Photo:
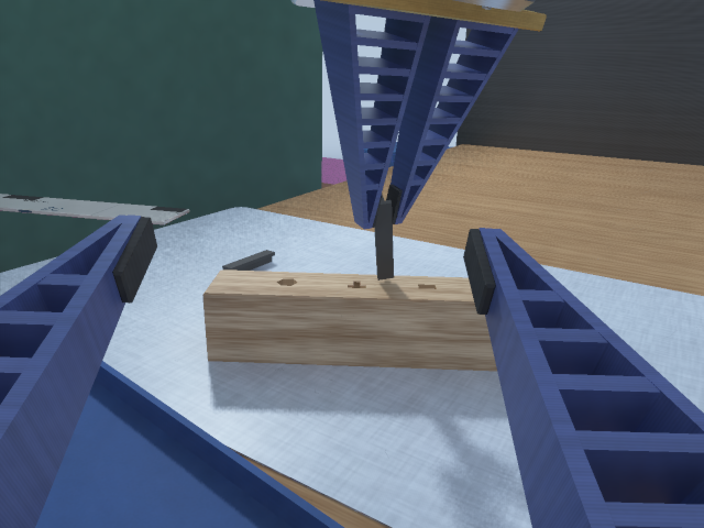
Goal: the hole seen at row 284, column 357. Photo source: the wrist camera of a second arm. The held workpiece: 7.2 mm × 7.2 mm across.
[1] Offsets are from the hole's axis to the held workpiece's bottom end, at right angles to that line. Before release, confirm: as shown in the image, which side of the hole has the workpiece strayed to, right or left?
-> Right
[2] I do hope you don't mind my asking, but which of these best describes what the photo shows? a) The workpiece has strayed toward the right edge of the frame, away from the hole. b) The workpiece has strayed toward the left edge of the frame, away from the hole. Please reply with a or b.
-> a
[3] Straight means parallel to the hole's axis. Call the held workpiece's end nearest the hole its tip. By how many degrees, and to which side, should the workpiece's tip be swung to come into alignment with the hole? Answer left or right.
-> 5 degrees, left
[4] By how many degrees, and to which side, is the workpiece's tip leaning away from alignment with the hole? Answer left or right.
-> 5 degrees, right
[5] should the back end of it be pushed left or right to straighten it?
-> right
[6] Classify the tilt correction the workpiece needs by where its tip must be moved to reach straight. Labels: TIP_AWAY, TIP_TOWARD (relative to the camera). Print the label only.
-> TIP_TOWARD
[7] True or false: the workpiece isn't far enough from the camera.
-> False
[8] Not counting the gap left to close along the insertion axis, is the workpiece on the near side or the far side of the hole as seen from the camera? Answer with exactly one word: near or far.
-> far
